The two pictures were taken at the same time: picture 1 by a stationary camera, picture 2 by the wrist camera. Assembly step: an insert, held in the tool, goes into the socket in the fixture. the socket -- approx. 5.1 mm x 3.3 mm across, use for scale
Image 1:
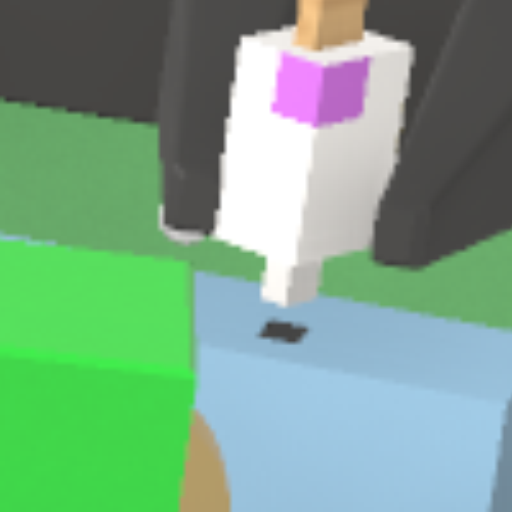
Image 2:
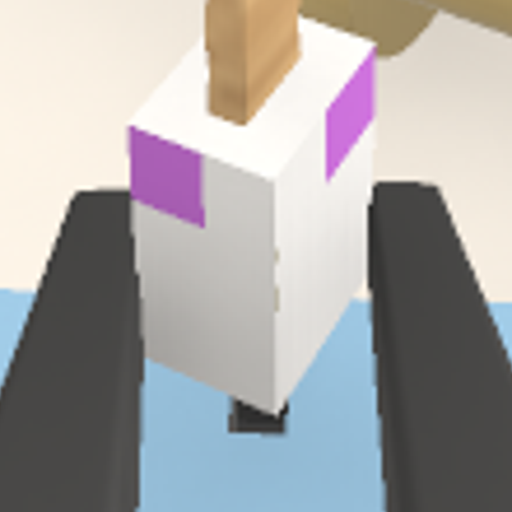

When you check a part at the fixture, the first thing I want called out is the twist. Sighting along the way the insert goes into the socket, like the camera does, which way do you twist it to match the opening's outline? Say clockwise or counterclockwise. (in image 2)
counterclockwise
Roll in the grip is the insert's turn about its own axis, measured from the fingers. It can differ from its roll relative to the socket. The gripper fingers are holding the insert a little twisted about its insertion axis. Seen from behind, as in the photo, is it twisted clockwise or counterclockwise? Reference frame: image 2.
Clockwise
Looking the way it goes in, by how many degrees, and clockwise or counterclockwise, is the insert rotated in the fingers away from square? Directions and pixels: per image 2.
It's rotated 30° clockwise away from square.
